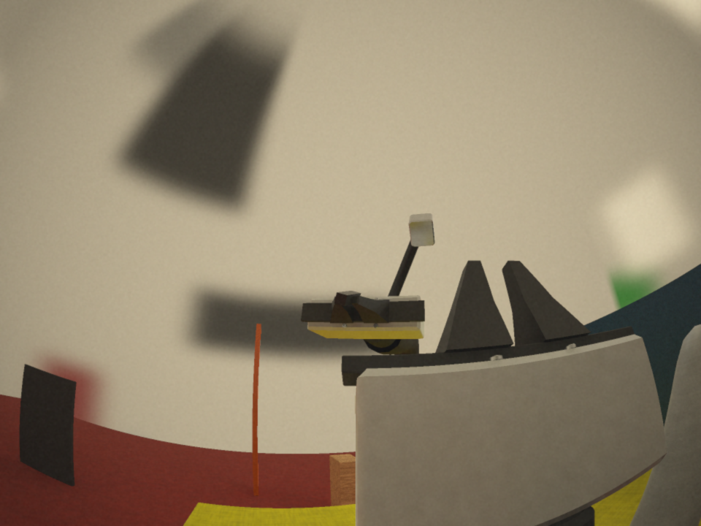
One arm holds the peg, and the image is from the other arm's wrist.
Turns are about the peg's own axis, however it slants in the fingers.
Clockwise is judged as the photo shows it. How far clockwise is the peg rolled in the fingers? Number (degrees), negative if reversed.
16
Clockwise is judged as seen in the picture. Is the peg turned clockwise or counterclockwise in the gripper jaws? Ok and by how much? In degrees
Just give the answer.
clockwise, 16°
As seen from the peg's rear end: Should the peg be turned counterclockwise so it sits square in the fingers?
no
